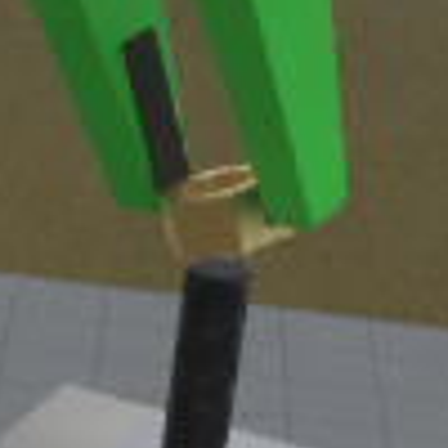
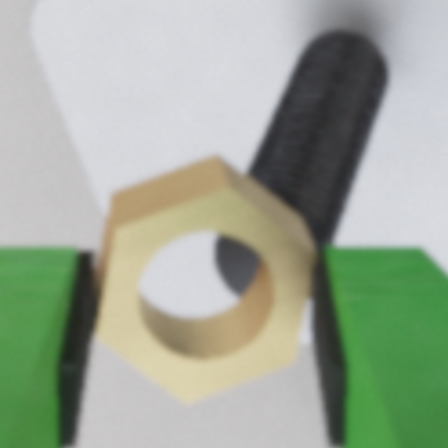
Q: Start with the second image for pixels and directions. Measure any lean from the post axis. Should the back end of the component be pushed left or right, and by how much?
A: Left, 15°
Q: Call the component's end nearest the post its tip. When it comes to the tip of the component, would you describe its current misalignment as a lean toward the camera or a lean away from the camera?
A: Away
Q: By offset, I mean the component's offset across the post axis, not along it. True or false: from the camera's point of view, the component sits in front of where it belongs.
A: True
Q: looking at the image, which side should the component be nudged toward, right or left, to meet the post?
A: right
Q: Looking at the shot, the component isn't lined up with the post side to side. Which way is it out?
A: Left
